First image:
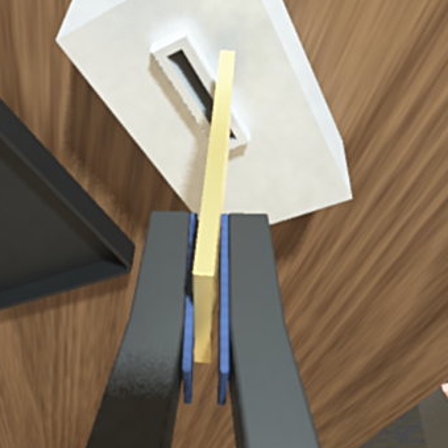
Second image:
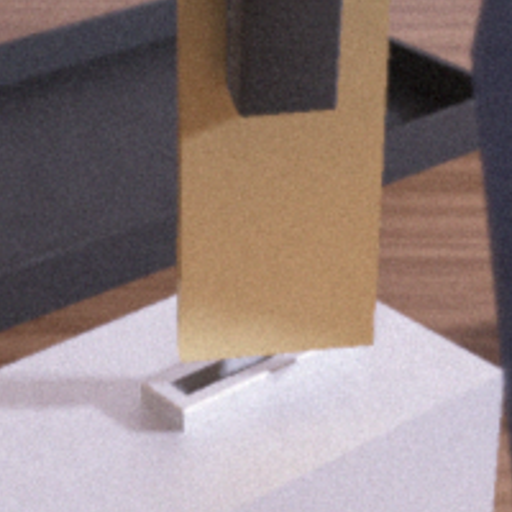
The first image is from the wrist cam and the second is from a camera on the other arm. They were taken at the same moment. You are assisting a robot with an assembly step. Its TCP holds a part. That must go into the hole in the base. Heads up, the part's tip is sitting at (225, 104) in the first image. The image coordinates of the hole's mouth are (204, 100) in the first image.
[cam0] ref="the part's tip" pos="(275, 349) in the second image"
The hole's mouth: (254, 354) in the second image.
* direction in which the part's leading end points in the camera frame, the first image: [0.09, -0.78, 0.62]

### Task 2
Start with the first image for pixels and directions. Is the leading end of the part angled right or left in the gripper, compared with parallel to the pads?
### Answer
right

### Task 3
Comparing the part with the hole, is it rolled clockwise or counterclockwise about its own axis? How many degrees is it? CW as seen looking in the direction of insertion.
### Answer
clockwise, 29°
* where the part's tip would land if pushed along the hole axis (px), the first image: (225, 94)
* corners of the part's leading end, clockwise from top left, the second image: (177, 352), (368, 336), (374, 346), (180, 363)
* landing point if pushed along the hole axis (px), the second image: (275, 373)
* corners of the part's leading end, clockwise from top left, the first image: (220, 50), (234, 51), (228, 150), (217, 149)

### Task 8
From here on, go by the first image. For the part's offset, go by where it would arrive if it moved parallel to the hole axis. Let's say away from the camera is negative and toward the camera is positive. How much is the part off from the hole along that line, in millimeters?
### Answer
+2.4 mm
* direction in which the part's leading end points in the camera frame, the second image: [0.01, 0.93, 0.36]
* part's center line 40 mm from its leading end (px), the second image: (280, 134)
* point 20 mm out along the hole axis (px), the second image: (256, 254)

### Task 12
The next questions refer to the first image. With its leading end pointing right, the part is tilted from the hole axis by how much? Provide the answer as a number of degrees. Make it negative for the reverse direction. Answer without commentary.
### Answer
+2

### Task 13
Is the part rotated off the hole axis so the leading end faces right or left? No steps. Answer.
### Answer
right
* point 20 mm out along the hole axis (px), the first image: (200, 143)
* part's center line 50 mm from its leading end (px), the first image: (212, 230)
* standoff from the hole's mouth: 4.7 mm

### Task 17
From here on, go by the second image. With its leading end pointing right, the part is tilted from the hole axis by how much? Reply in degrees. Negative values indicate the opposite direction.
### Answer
0

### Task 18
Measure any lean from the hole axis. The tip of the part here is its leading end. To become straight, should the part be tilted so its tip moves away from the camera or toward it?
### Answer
It should be tilted so its tip moves away from the camera.

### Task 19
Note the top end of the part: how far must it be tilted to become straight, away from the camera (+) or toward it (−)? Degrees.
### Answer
-2°
